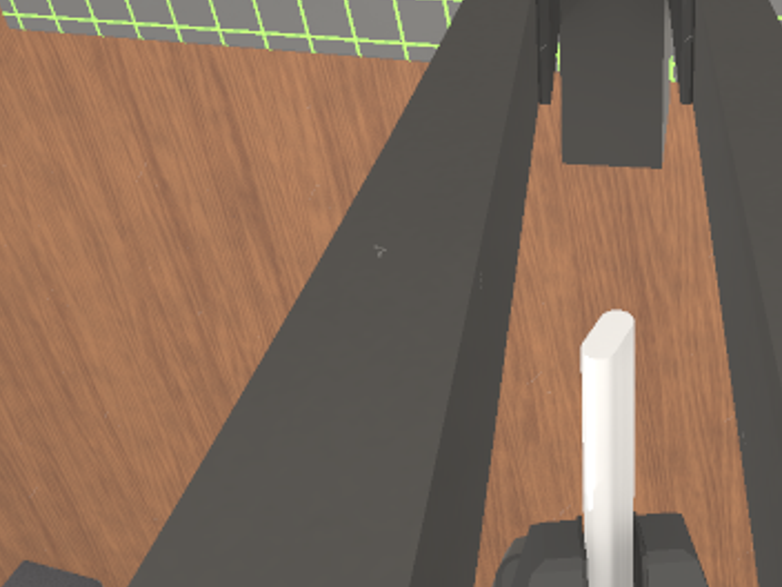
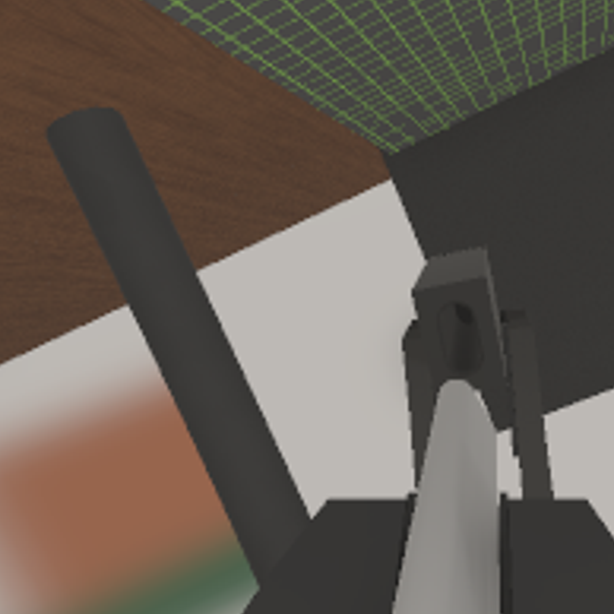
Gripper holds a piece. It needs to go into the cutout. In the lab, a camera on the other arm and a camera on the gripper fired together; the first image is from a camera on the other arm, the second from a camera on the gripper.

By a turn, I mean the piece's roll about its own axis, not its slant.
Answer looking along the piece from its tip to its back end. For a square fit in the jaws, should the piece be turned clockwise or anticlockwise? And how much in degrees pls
29° anticlockwise

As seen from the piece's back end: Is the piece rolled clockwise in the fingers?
no

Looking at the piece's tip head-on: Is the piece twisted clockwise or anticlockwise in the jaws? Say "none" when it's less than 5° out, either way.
clockwise
